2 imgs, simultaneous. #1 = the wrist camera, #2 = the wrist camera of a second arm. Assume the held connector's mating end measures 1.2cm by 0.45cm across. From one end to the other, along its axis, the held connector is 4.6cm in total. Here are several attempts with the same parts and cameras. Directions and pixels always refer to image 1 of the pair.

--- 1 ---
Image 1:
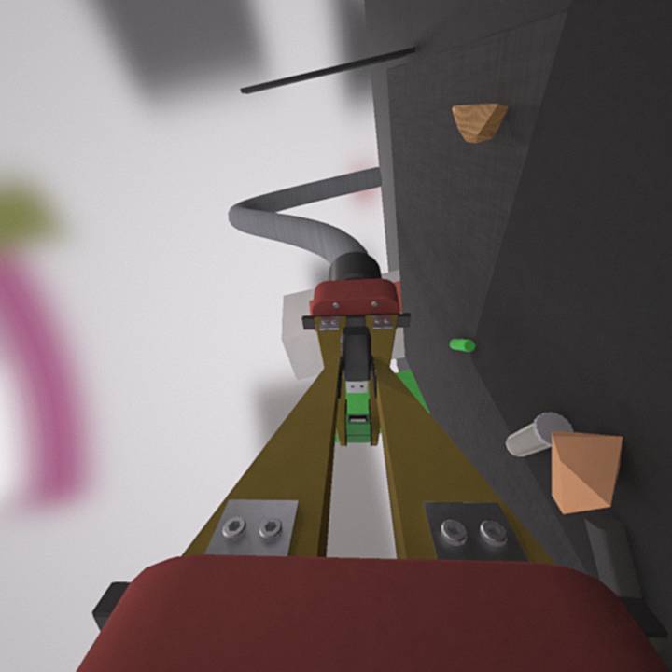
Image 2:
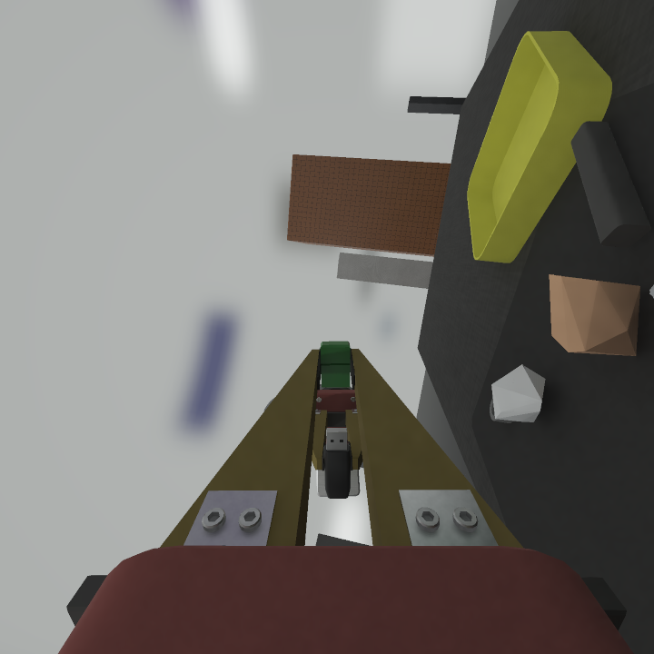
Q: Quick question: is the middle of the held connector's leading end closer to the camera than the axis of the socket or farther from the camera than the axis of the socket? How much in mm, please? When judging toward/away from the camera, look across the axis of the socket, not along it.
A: 0.0 mm
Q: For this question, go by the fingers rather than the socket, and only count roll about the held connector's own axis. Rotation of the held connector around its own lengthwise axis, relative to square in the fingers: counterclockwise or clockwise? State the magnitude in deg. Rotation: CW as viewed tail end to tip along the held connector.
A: 0°
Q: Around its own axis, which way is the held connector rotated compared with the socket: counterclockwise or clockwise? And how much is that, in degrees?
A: 0°
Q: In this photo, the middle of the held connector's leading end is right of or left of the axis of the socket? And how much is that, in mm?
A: 0.0 mm
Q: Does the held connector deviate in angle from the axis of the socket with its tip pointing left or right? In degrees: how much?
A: 0°
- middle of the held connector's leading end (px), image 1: x=357, y=390
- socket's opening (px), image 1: x=358, y=418
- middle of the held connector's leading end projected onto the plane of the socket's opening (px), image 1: x=358, y=418

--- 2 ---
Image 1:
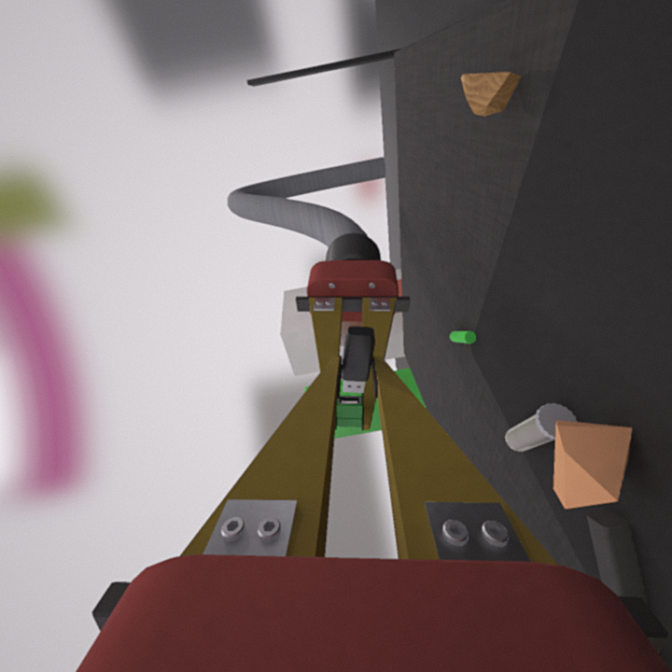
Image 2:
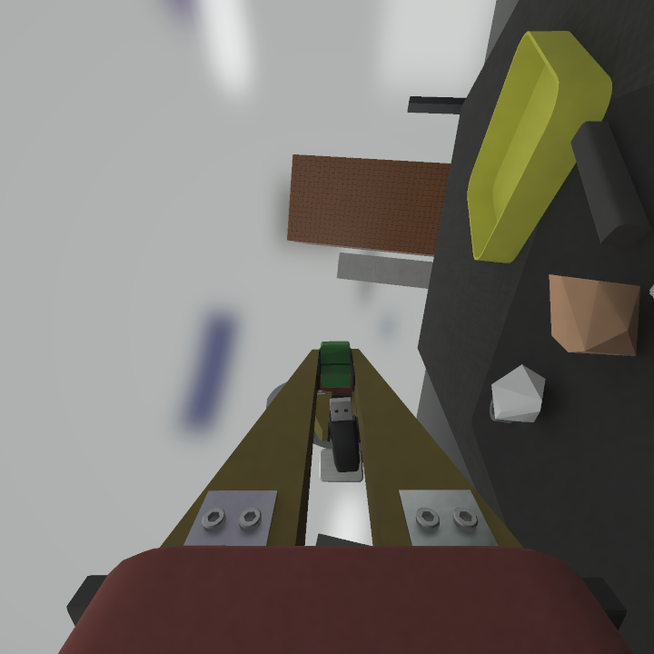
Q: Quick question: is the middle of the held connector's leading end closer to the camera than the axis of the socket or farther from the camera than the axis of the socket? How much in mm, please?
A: farther, 0.7 mm
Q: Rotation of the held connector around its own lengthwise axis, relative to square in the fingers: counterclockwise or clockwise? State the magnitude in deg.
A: 0°
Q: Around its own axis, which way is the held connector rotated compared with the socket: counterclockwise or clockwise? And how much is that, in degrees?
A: counterclockwise, 1°
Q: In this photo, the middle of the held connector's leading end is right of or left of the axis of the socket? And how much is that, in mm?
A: right, 2.3 mm
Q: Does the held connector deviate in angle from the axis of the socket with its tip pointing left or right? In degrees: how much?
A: left, 5°
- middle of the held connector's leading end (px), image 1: x=353, y=389
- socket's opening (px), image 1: x=349, y=400
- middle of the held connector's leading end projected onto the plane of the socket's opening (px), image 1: x=353, y=399

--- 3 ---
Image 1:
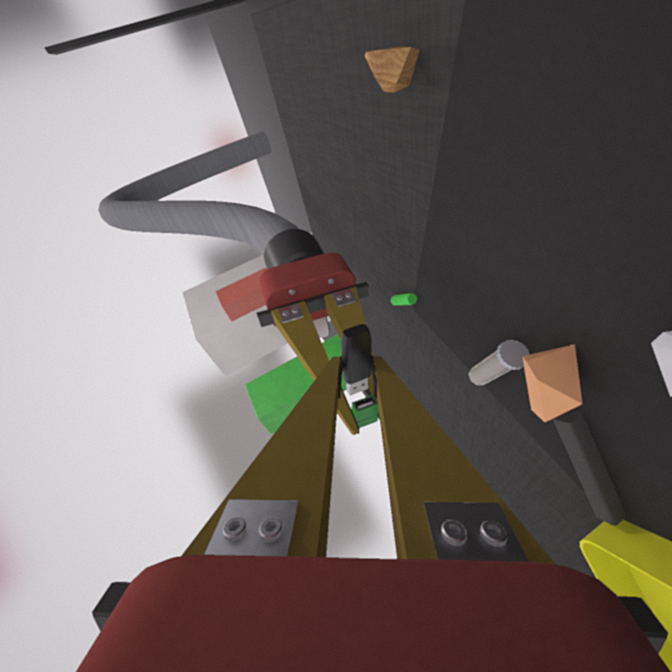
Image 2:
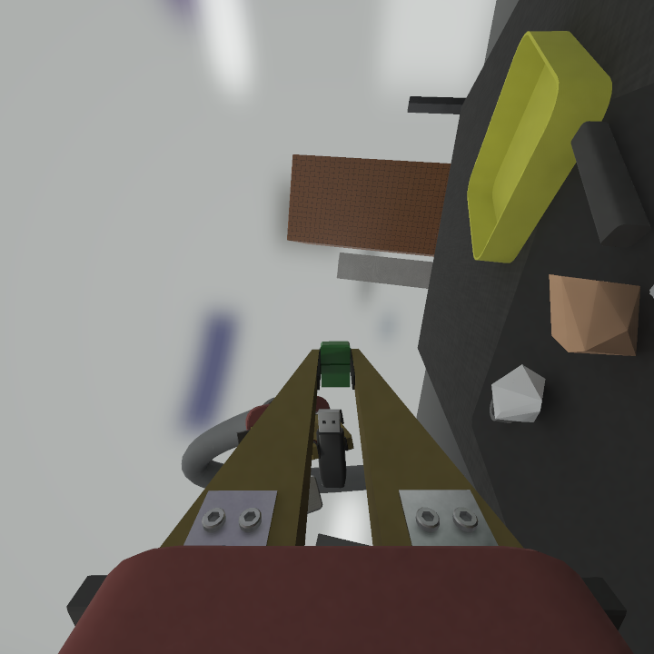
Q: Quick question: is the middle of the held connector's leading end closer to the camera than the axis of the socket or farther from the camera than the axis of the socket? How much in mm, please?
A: closer, 0.4 mm
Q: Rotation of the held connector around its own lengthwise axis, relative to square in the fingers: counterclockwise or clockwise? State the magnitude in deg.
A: counterclockwise, 27°
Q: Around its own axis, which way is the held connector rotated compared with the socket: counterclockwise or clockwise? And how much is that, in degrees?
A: counterclockwise, 6°
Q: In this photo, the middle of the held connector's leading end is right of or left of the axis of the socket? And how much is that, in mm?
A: left, 4.5 mm
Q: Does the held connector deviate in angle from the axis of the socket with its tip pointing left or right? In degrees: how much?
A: 0°
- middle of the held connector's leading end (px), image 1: x=357, y=390
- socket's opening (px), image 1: x=364, y=403
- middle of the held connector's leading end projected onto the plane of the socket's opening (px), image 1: x=357, y=403
